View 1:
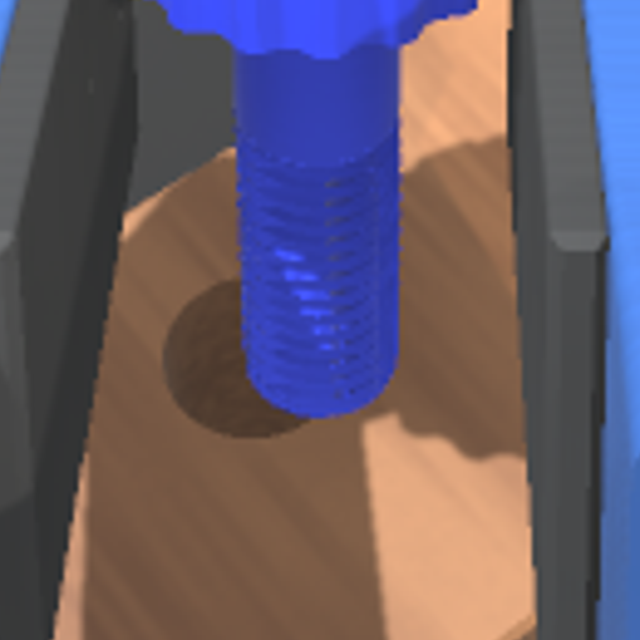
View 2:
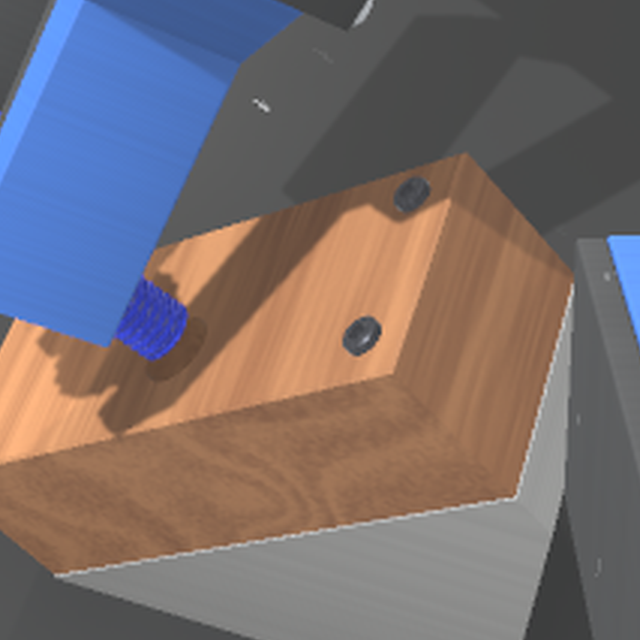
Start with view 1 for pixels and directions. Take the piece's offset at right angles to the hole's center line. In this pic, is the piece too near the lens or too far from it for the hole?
Too near
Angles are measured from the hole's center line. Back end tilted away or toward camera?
away
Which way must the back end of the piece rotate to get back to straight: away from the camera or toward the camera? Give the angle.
Toward the camera, 7°
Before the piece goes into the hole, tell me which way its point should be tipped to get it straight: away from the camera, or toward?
Away
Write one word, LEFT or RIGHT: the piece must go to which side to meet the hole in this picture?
LEFT
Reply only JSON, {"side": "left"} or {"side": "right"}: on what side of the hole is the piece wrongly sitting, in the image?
{"side": "right"}
